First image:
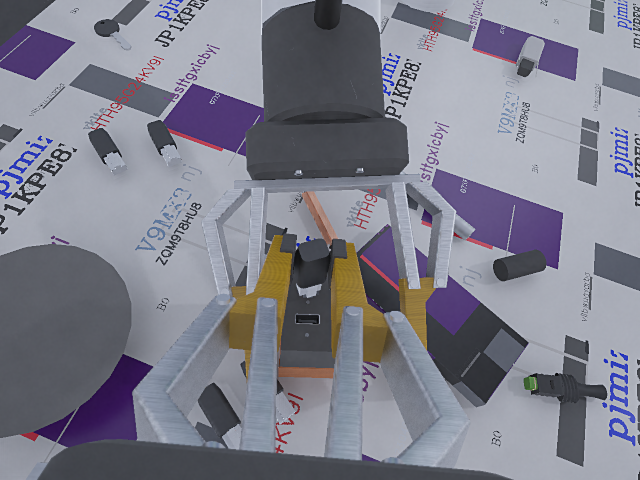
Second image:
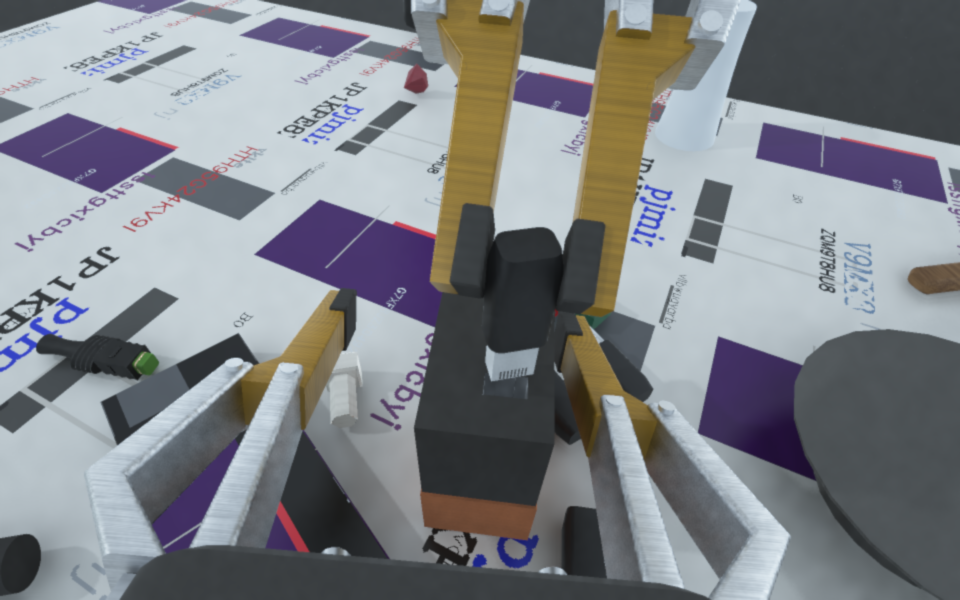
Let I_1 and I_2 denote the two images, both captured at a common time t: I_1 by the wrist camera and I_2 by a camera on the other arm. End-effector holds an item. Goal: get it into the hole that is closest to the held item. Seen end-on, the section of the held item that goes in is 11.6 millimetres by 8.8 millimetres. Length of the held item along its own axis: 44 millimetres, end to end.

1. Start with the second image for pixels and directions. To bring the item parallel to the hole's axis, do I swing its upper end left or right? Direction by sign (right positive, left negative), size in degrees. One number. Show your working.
Lower end at (508, 368)
30 mm back along its center line: (520, 292)
If it were straight, that would be at (519, 291)
The difference has a component of 1.9 px right
At about 4.43 px/mm, that's 1.9 / 4.43 = 0.4 mm
Its upper end leans asin(0.4 / 30) = 1° that way, so its lower end points left
Final answer: -1
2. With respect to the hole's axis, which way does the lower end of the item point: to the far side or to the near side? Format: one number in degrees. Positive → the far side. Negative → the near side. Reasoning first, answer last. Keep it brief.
Lower end at (508, 368)
30 mm back along its center line: (520, 292)
If it were straight, that would be at (519, 291)
The difference has a component of 0.8 px to the near side
At about 3.14 px/mm, that's 0.8 / 3.14 = 0.3 mm
Its upper end leans asin(0.3 / 30) = 1° that way, so its lower end points to the far side
Final answer: 1
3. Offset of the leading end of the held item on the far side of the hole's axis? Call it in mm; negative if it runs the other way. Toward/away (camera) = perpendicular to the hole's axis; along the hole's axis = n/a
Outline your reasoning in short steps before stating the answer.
The second image: lower end at (508, 368), hole at (505, 385)
The first image: lower end at (308, 287), hole at (308, 287)
Let g be the gap along the axis, d the offset away from the second image's camera, and s the offset to the right in the second image
s ≈ 0.2 mm
In the second image it looks 4.8 mm out along the axis: 0.56 g + 0.83 d = 4.8
In the first image it looks 0.1 mm out along the axis: 0.38 g - 0.92 d - 0.1 s = 0.1
Solving: g = 5.4 mm, d = 2.1 mm
Final answer: 2.1
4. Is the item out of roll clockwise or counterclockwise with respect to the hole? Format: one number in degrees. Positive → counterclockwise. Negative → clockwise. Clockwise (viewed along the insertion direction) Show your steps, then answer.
Across its lower end, its midline runs from (488, 371) to (529, 364)
Matched to the hole, that would run from (487, 365) to (530, 370)
So it's rolled about 19° counterclockwise
Final answer: 19
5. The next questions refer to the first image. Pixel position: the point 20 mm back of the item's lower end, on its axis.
(310, 272)
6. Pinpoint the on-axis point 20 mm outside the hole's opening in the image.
(310, 273)
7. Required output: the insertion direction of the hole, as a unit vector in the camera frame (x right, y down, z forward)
[-0.10, 0.47, 0.88]
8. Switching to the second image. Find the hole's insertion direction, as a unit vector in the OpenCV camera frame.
[-0.01, 0.68, 0.74]
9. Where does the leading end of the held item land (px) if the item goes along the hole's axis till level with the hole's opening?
(507, 379)
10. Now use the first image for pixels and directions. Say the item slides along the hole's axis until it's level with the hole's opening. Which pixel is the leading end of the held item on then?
(307, 291)
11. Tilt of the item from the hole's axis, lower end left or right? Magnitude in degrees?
right, 1 degree
